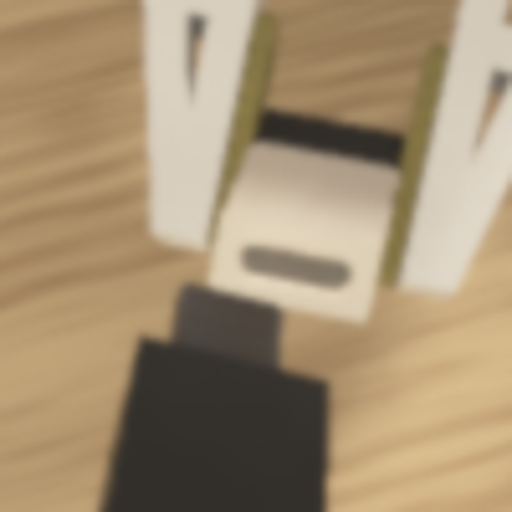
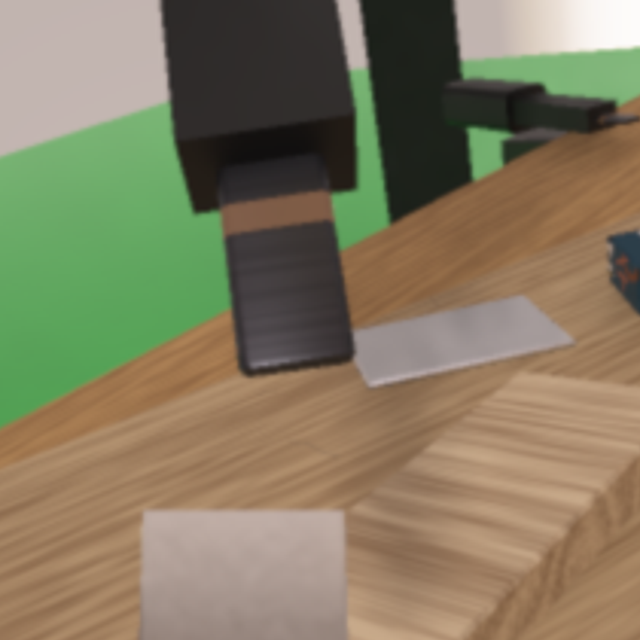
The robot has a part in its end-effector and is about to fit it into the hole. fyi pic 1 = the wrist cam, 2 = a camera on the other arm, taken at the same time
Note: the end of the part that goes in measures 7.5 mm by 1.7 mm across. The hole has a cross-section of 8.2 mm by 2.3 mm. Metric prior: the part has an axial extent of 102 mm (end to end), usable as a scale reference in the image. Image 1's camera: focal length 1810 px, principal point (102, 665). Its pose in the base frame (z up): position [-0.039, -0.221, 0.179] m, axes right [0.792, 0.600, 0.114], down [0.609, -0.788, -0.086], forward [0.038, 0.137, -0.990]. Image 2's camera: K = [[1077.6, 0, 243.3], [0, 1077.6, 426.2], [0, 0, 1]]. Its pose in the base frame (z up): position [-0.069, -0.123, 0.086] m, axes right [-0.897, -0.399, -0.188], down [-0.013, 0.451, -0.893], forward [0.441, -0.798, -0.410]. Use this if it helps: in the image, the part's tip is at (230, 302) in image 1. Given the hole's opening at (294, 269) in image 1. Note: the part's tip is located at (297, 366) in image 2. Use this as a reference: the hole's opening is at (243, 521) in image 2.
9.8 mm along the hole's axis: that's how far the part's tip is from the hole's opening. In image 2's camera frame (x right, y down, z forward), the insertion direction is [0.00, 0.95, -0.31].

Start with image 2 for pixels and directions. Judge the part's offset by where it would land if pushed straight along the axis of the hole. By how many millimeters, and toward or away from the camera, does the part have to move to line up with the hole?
0.8 mm away from the camera.

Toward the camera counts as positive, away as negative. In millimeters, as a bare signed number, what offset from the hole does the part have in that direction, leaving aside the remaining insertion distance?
0.8

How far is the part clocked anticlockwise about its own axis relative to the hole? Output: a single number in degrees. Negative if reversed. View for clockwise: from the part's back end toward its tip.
-6

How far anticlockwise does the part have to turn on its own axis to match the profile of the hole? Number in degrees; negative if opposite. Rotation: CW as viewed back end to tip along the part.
6

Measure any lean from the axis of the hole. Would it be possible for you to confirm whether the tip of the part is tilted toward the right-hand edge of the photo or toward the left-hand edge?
It is tilted toward the right-hand edge.

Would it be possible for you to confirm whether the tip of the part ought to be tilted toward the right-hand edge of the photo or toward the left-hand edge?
It ought to be tilted toward the left-hand edge.

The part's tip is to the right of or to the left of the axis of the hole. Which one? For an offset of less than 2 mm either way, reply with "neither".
Right

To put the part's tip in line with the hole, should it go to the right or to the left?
Left

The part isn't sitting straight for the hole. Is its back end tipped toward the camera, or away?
Away
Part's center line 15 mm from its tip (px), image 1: (217, 418)
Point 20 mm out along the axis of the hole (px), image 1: (256, 391)
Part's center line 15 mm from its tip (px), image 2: (270, 166)
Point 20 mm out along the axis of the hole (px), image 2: (243, 227)
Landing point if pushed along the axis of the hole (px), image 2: (300, 518)
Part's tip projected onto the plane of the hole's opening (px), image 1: (250, 248)

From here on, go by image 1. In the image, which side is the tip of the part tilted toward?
Left

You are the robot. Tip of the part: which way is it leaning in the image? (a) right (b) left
b
